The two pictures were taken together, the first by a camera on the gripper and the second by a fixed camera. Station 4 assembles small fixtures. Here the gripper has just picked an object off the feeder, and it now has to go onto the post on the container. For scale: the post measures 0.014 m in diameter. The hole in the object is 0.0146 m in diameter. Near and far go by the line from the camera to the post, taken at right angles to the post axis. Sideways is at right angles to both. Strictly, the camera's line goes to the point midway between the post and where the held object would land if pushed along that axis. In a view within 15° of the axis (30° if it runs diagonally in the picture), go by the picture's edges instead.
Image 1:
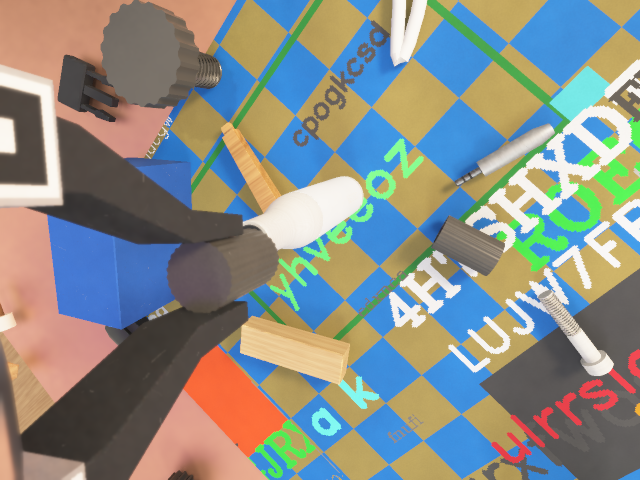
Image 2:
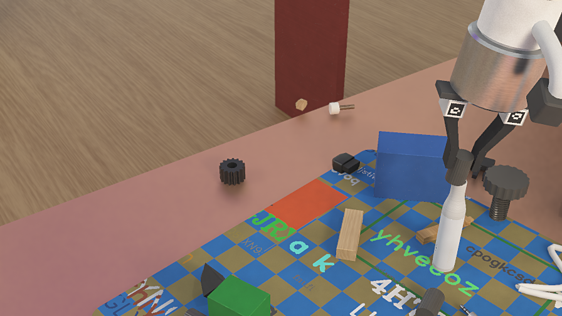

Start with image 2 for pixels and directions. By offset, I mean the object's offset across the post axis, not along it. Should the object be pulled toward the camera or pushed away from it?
pushed
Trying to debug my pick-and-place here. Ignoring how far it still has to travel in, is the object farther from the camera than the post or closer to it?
Closer
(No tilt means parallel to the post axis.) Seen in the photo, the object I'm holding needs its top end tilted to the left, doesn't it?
Yes
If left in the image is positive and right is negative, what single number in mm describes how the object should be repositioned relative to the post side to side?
-5 mm
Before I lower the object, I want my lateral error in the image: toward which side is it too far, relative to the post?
The left.
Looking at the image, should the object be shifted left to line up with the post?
No
